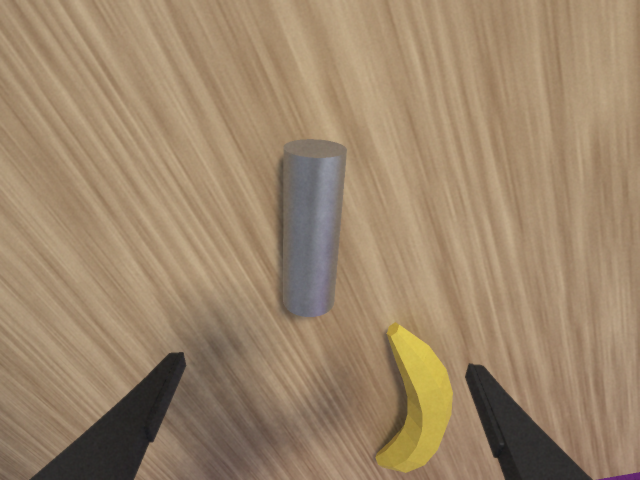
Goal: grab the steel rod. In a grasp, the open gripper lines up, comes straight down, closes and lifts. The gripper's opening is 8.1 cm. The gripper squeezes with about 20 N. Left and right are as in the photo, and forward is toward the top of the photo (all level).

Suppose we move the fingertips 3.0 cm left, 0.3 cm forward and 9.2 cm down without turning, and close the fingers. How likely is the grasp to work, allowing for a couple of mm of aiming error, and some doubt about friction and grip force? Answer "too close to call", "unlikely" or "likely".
likely

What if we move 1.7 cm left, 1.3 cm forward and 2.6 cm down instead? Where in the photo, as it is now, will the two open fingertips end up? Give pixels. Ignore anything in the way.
(153, 269) and (398, 278)
